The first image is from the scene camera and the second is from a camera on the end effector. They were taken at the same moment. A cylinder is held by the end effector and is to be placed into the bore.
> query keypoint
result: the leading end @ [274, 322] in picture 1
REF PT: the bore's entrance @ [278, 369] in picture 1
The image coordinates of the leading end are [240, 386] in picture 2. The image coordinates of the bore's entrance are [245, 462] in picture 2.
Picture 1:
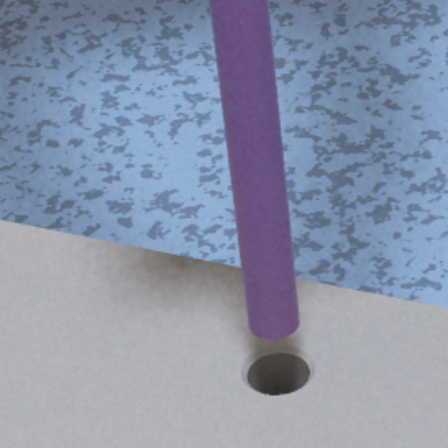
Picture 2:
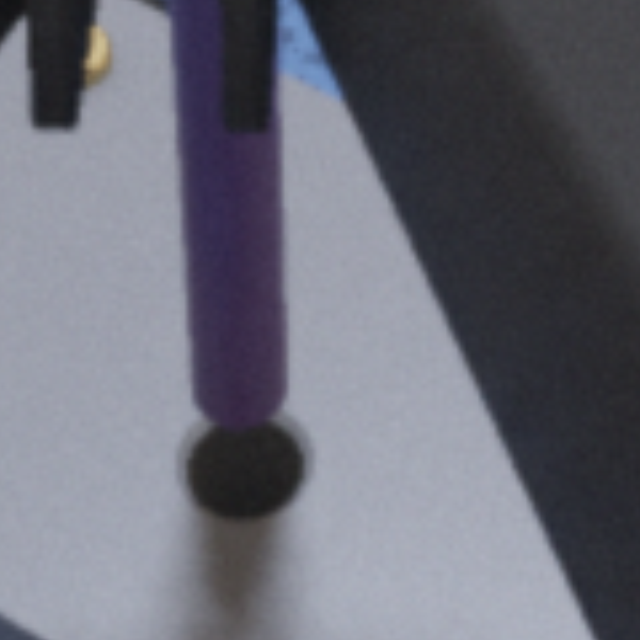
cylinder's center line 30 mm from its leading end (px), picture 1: [243, 48]
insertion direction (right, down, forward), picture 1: [0.04, 0.74, 0.68]
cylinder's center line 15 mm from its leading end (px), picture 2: [231, 191]
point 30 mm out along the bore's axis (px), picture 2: [226, 66]
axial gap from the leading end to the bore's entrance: 6.0 mm
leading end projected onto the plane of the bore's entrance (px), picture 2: [243, 459]
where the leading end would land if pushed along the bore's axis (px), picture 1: [279, 371]
